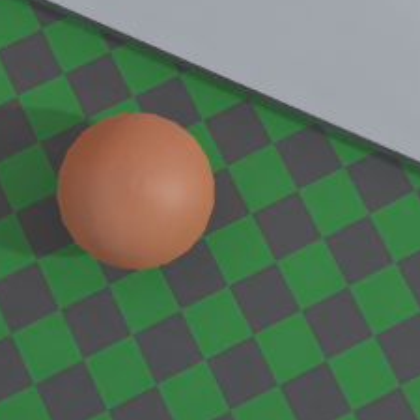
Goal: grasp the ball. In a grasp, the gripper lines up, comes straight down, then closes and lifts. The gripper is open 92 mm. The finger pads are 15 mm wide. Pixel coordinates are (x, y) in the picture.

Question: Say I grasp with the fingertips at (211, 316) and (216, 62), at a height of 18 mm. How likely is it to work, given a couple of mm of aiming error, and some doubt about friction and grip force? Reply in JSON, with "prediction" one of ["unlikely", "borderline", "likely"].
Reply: {"prediction": "unlikely"}
